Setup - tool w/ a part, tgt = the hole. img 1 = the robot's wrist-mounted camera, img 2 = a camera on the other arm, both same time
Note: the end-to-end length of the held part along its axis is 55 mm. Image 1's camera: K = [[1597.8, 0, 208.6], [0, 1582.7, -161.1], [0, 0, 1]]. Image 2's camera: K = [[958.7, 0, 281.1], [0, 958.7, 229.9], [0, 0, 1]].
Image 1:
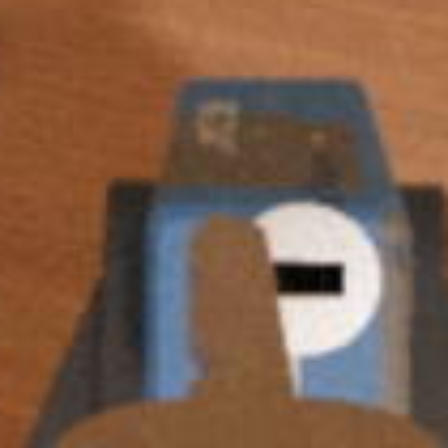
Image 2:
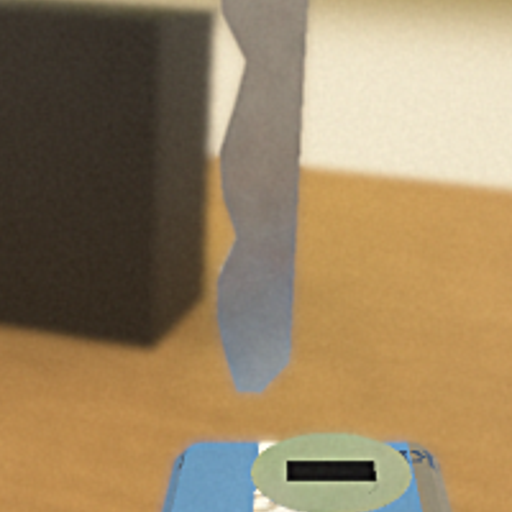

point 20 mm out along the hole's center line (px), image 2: (331, 227)
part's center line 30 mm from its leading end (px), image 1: (239, 401)
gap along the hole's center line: 4.8 mm
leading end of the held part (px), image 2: (249, 385)
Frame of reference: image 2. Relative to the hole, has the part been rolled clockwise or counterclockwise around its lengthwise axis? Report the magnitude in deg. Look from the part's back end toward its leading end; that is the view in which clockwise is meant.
0 deg
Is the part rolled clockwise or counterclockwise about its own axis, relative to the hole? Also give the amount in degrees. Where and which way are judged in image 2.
0 deg
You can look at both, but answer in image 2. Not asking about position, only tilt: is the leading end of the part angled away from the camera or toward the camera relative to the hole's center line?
away
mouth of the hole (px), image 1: (302, 279)
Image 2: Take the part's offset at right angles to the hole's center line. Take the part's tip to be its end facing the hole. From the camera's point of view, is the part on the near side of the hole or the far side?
The far side.
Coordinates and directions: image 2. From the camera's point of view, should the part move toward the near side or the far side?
Toward the near side.
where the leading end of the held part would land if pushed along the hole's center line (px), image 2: (250, 437)
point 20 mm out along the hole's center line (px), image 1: (310, 373)
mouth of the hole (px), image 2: (331, 471)
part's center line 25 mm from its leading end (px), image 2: (260, 85)
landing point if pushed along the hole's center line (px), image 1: (222, 213)
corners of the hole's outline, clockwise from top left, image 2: (287, 461), (374, 460), (377, 481), (286, 481)
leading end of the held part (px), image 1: (221, 230)
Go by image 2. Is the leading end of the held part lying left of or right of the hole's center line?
left
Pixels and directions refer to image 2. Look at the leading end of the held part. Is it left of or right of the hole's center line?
left
